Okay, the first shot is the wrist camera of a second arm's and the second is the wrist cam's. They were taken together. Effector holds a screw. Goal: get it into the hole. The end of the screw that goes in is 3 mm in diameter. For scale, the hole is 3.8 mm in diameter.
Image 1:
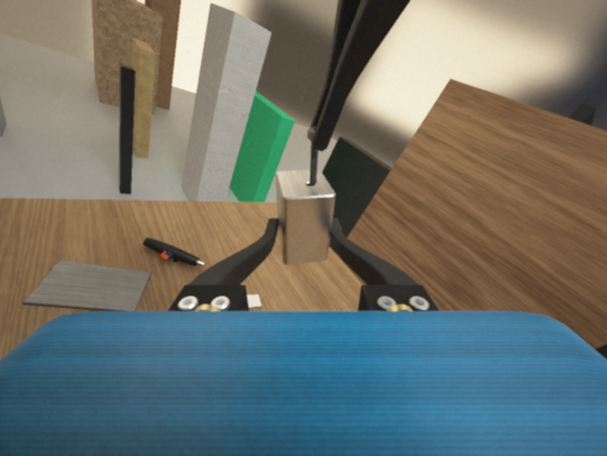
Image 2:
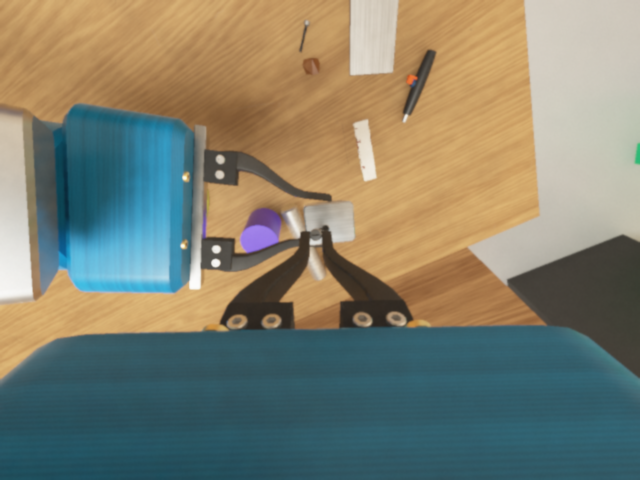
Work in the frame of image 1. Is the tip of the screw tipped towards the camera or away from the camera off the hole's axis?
Away
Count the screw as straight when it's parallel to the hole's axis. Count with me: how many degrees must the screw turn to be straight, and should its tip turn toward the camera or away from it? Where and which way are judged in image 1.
9 degrees, toward the camera.
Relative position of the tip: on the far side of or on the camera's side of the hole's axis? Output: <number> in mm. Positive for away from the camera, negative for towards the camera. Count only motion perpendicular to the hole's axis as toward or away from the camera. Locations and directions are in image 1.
-3.0
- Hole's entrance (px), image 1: [310, 184]
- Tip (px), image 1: [313, 183]
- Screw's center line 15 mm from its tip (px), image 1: [314, 150]
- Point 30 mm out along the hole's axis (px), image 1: [314, 109]
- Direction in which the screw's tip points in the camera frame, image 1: [-0.01, 0.71, 0.71]
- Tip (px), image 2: [320, 230]
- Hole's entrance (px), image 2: [325, 228]
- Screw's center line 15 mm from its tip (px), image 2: [317, 233]
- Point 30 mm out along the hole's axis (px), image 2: [331, 237]
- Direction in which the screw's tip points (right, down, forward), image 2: [0.10, -0.13, 0.99]
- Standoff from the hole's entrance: 1.8 mm
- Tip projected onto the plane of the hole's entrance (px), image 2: [320, 229]
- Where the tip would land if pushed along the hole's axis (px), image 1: [312, 187]
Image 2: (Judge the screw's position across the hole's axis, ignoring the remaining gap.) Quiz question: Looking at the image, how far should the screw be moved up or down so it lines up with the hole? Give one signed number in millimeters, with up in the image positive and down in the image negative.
+0.8 mm
